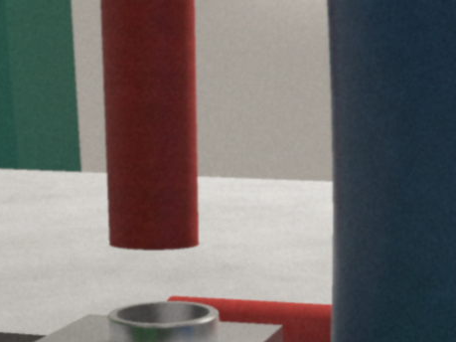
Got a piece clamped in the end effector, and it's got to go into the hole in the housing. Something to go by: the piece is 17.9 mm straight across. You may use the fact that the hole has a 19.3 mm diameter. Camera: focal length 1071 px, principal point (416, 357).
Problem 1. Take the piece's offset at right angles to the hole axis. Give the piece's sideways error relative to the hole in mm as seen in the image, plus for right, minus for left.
-1.2 mm
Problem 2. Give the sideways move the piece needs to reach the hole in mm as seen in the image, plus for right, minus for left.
+1.2 mm
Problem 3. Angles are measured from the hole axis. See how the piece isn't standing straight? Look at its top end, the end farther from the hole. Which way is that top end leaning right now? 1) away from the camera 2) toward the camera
1
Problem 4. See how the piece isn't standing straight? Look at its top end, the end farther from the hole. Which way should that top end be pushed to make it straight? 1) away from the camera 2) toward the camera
2
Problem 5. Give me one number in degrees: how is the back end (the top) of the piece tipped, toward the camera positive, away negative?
-2°
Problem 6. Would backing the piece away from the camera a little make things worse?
No
